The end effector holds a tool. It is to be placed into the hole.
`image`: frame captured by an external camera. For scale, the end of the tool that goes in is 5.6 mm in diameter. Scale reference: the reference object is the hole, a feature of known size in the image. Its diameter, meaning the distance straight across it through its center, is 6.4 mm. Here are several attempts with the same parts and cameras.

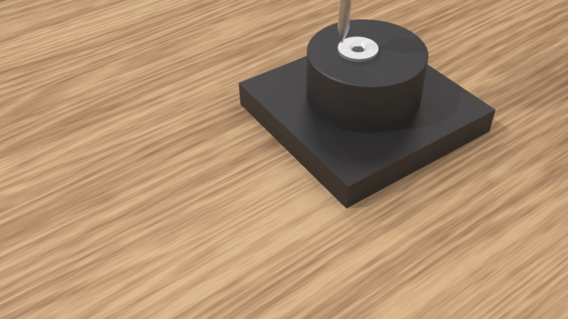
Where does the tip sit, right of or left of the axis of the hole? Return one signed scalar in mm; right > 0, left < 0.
-8.1
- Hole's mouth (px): (358, 47)

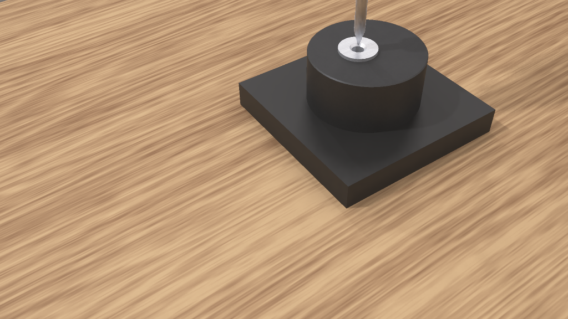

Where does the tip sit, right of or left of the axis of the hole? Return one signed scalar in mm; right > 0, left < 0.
0.0
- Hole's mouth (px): (358, 47)

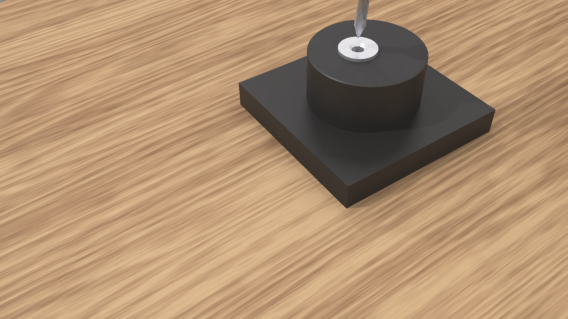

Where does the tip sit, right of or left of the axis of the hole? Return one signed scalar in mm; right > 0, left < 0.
-0.4
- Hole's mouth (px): (358, 47)

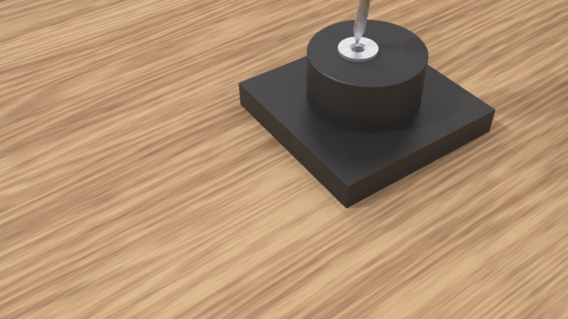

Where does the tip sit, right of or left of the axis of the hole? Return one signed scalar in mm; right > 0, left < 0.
-1.0
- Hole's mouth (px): (358, 47)

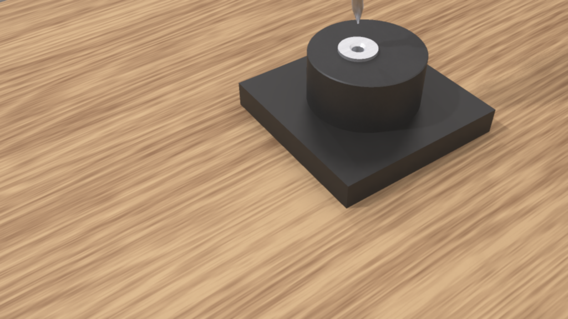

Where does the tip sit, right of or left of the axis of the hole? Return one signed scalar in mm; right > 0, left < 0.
-0.9
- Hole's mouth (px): (358, 47)

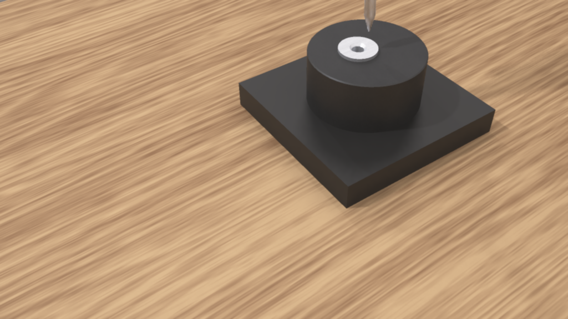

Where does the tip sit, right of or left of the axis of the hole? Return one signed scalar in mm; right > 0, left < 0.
4.7
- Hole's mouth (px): (358, 47)

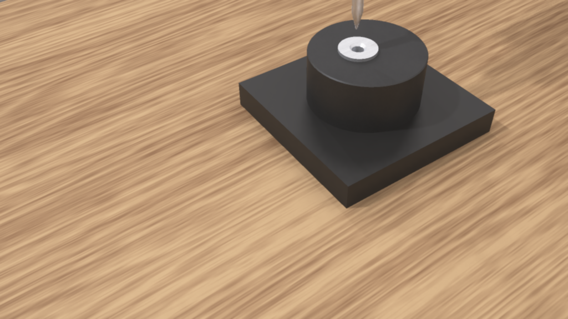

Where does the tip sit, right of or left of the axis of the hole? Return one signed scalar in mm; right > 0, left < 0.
-1.6
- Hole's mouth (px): (358, 47)
